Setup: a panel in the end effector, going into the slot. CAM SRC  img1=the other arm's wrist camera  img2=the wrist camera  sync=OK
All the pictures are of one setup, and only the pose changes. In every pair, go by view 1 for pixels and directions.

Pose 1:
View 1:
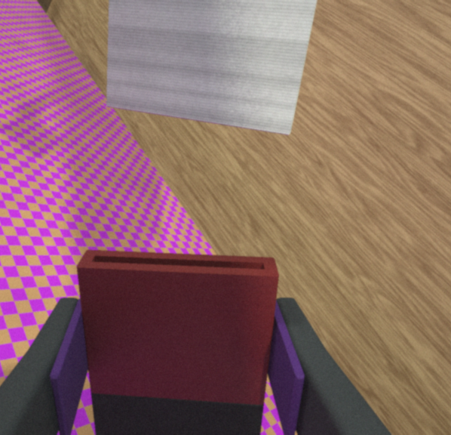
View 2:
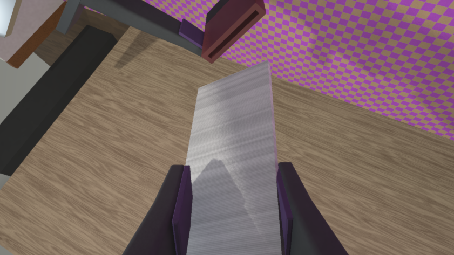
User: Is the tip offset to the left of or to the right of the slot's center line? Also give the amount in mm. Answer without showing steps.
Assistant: right, 3.1 mm
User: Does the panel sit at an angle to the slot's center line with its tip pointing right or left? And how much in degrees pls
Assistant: left, 5°
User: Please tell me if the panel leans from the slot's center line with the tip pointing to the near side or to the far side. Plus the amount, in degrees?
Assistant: near side, 1°
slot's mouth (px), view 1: (177, 262)

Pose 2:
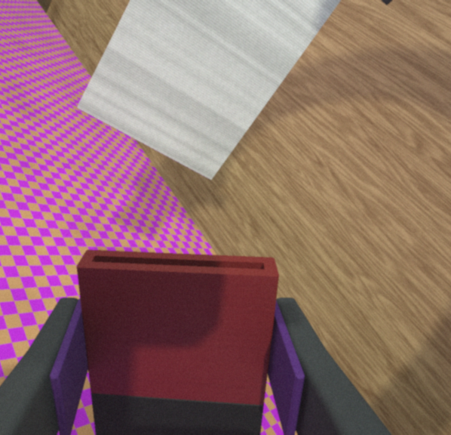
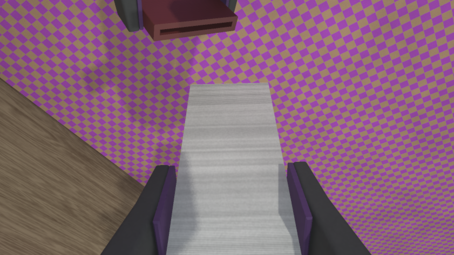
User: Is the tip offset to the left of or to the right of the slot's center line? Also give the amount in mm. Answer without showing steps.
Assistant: left, 6.5 mm
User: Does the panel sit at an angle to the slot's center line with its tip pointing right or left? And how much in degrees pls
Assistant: left, 32°
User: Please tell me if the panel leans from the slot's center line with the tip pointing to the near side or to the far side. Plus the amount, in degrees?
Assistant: far side, 7°
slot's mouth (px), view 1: (177, 262)

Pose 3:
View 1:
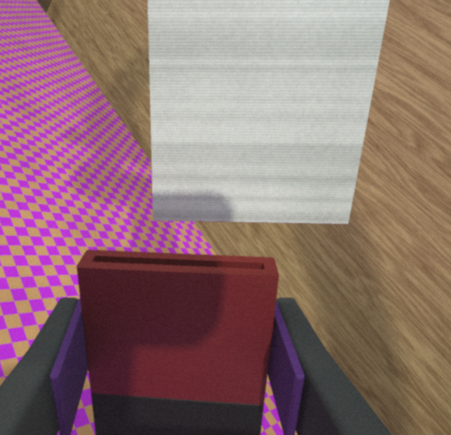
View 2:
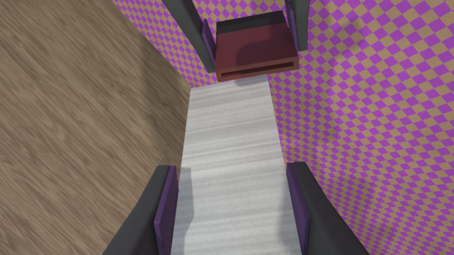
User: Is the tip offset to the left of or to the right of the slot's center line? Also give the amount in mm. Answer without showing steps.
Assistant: right, 14.8 mm
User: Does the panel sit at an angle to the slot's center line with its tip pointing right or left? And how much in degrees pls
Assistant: 0°
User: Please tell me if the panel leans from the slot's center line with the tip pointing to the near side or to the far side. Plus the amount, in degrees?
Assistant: 0°
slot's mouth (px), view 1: (177, 262)

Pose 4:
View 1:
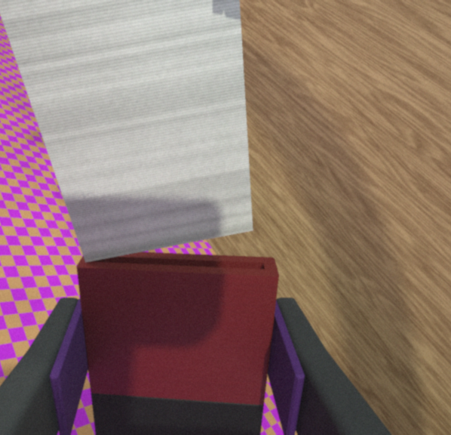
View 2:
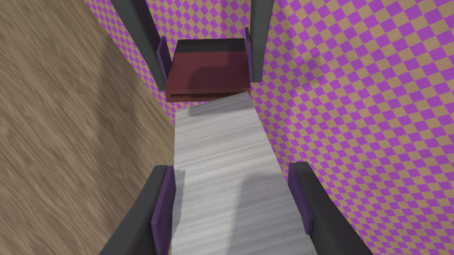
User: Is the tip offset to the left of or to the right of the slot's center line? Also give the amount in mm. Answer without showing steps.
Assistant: left, 1.8 mm
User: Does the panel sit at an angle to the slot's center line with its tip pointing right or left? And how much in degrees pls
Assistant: right, 9°
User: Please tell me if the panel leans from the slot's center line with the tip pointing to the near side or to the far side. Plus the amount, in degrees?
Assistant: far side, 9°
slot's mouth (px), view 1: (177, 262)
